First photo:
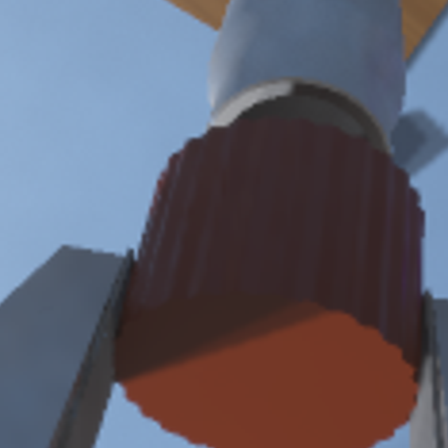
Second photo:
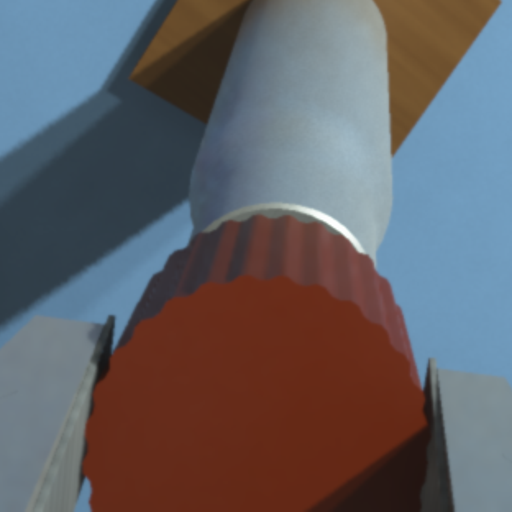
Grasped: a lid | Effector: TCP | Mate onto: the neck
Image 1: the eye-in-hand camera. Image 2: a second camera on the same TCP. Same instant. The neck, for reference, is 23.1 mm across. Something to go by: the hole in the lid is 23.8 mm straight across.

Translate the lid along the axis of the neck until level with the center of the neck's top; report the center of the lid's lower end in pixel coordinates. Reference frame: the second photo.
(276, 295)
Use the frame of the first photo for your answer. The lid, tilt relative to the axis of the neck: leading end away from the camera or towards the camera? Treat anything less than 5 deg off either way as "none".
Towards
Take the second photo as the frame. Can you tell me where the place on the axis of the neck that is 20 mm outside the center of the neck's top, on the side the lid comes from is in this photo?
(260, 409)
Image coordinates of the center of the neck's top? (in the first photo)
(295, 166)
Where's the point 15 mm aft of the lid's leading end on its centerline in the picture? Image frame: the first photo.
(272, 322)
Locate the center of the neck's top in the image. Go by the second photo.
(276, 295)
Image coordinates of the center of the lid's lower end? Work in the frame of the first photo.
(288, 215)
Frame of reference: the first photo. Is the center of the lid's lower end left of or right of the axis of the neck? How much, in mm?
0.0 mm
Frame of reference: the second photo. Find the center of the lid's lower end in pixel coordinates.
(268, 355)
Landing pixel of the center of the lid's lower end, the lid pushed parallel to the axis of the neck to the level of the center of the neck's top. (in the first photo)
(295, 166)
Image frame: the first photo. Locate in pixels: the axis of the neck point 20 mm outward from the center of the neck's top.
(283, 257)
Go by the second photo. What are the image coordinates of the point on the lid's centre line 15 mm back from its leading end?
(262, 412)
